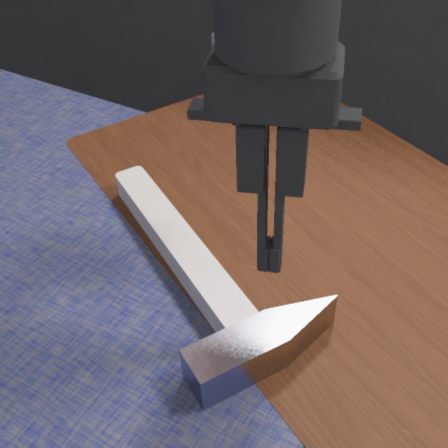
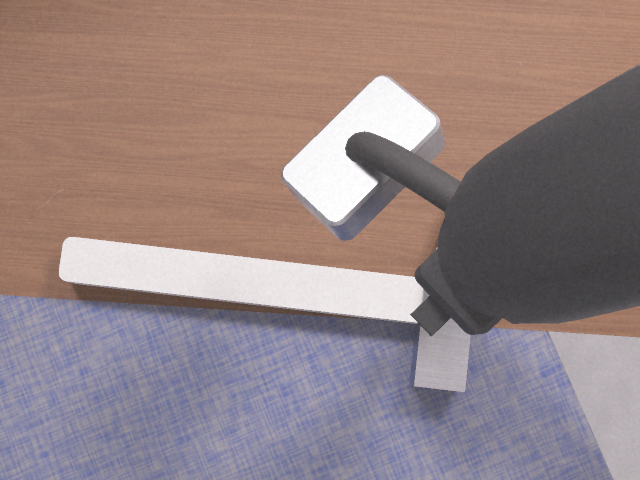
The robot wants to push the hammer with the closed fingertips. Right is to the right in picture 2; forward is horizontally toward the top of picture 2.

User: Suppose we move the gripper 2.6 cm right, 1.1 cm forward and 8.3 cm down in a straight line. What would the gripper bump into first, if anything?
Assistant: The hammer
